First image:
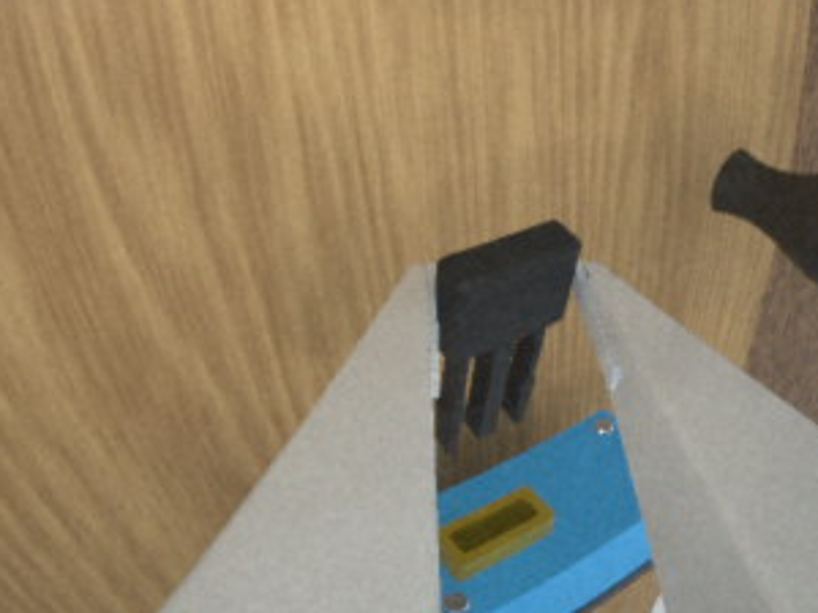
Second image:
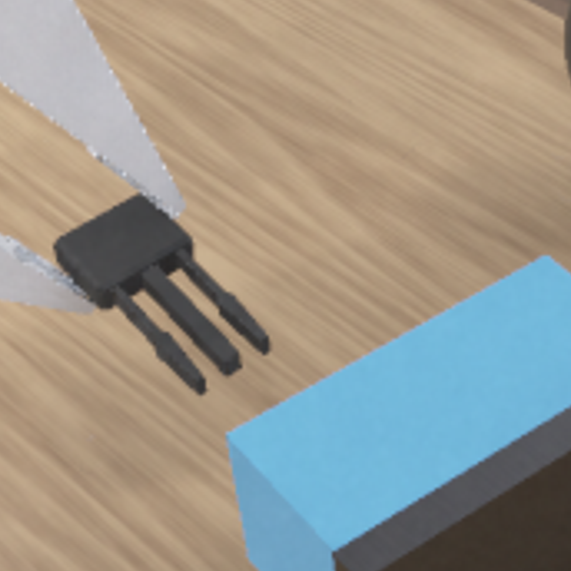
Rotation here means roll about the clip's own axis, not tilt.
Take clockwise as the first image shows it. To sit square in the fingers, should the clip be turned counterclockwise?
No
